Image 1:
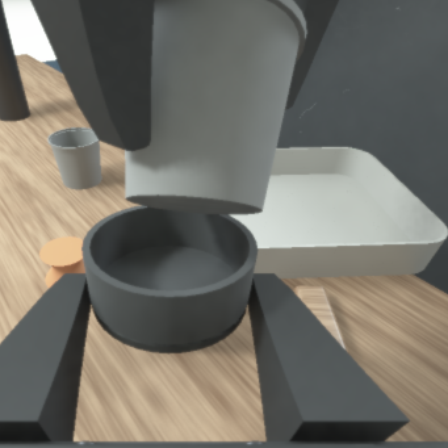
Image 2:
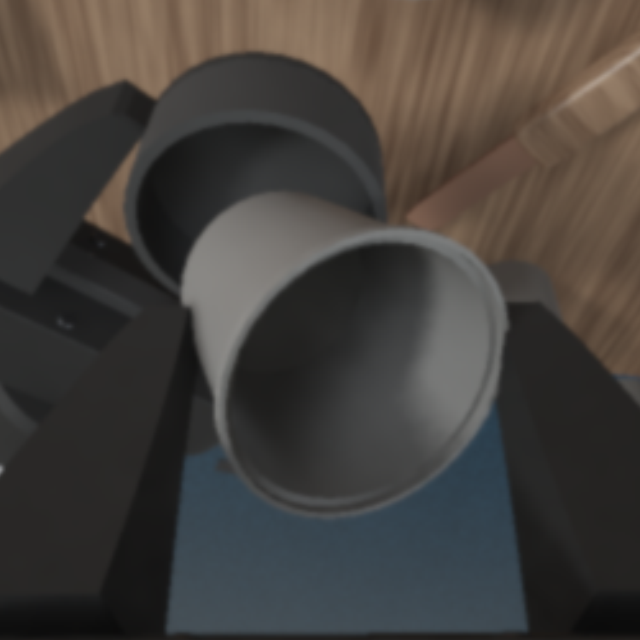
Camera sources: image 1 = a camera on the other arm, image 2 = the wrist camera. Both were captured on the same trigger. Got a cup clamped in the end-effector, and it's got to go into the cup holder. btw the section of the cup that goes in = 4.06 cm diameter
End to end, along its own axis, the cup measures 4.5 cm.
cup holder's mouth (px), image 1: (169, 240)
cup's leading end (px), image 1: (193, 206)
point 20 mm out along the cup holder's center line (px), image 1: (170, 180)
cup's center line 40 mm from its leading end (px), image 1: (208, 59)
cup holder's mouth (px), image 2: (257, 230)
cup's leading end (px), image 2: (278, 288)
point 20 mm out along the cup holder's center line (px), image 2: (249, 295)
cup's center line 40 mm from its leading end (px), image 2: (362, 373)
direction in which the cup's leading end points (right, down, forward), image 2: [-0.41, -0.43, 0.80]
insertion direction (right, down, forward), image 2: [0.00, -0.76, 0.64]
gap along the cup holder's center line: 12.4 mm
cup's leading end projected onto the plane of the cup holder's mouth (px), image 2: (281, 249)
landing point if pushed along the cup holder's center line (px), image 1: (191, 242)
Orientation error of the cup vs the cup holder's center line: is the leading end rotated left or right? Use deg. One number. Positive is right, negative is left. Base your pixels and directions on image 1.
-4
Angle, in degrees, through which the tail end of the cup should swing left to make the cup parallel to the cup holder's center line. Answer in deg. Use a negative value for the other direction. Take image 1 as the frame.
4
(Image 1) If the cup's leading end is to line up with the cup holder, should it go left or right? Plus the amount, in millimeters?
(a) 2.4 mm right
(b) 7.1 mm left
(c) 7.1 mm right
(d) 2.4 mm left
b
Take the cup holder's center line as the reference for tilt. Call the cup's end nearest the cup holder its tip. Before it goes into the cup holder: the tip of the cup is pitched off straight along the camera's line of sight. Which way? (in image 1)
Toward the lens
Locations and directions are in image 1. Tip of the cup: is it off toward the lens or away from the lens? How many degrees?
Toward the lens, 32°
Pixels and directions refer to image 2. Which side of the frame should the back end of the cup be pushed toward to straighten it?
Left
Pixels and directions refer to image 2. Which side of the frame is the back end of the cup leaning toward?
Right
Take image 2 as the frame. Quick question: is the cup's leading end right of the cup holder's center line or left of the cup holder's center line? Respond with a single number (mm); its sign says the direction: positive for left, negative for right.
-5.5
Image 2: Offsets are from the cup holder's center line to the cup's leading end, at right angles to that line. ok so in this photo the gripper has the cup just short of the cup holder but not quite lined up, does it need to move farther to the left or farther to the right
farther to the left
